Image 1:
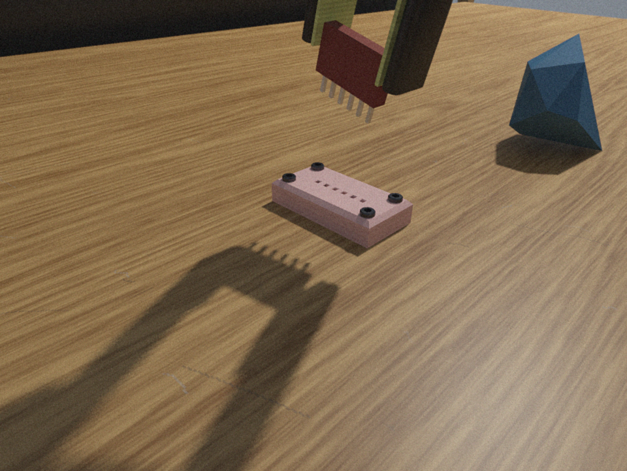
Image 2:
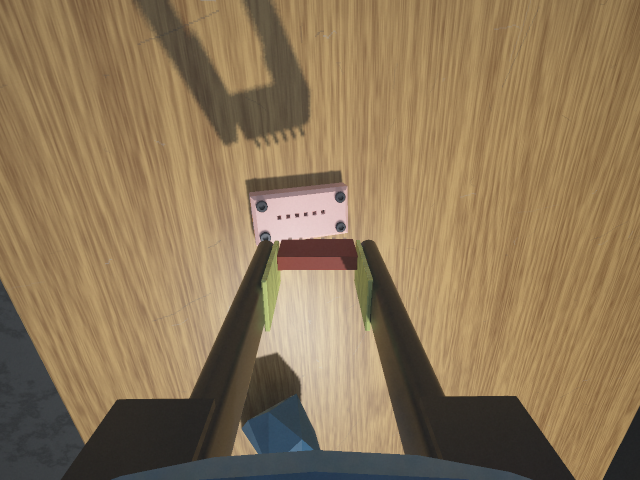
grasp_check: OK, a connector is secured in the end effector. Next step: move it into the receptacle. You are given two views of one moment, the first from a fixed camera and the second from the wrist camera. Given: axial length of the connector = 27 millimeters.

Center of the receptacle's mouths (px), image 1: x=339, y=190
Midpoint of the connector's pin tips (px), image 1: x=344, y=106
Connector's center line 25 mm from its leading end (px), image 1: x=359, y=43
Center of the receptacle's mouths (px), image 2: x=301, y=214
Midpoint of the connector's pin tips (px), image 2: x=317, y=239
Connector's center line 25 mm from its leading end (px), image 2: x=317, y=261
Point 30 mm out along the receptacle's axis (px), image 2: x=314, y=234
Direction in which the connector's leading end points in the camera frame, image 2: [-0.01, -0.36, 0.93]
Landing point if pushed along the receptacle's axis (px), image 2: x=301, y=214
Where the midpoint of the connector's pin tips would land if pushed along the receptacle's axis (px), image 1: x=339, y=191
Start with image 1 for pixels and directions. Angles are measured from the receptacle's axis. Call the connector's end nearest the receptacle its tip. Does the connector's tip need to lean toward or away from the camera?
It needs to lean toward the camera.
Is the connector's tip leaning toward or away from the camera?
It's leaning away from the camera.
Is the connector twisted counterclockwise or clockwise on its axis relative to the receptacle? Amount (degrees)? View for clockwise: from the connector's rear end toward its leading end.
Clockwise, 3°
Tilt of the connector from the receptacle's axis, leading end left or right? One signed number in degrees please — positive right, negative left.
-9
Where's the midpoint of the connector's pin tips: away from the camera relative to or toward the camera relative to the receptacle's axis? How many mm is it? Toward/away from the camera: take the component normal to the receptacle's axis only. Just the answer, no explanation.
Toward, 0.2 mm
